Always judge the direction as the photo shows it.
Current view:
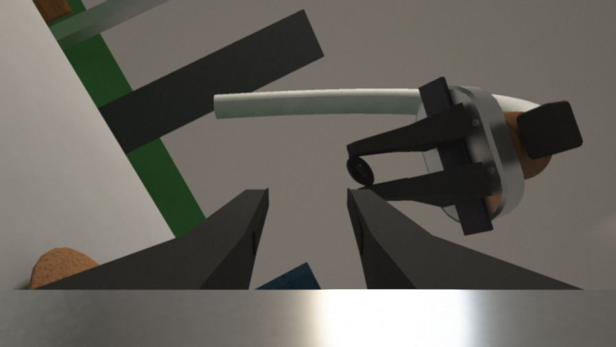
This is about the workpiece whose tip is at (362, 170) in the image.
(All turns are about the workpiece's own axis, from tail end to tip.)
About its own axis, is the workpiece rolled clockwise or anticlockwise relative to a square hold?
anticlockwise
